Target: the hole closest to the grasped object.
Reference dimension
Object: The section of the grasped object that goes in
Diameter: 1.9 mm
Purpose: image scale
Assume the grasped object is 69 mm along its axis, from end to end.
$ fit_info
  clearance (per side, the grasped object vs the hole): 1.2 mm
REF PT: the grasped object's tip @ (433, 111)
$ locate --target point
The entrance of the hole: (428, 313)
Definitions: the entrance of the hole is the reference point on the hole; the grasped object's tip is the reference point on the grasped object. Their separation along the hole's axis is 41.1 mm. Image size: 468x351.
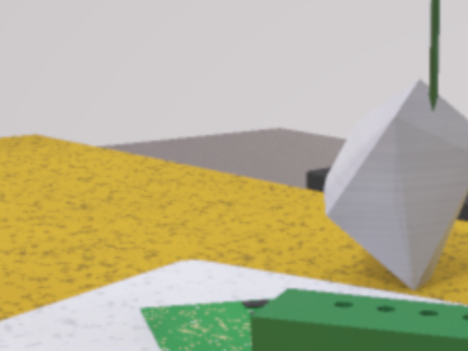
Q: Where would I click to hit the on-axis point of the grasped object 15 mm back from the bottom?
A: (434, 31)
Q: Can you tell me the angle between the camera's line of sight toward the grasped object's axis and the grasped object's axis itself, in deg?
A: 83°
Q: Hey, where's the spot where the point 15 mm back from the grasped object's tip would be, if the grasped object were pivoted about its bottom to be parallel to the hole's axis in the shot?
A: (434, 31)
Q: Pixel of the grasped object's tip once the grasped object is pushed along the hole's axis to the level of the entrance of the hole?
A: (428, 309)
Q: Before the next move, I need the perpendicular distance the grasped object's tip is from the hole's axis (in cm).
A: 0.28 cm
